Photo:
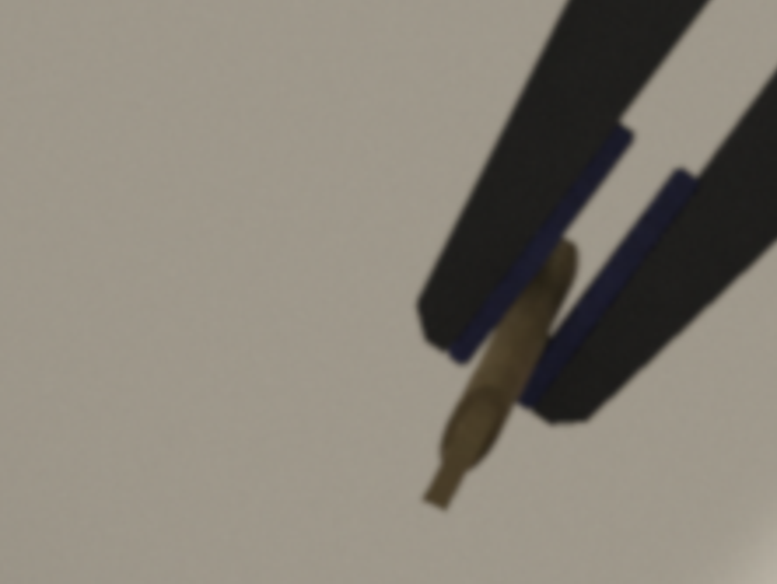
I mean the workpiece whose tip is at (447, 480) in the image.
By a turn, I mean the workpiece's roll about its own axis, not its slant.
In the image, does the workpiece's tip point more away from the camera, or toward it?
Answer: Toward
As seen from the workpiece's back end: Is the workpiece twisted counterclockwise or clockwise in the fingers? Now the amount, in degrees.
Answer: Clockwise, 9°
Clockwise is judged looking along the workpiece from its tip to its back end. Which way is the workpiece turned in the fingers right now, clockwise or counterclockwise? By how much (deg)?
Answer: Counterclockwise, 9°
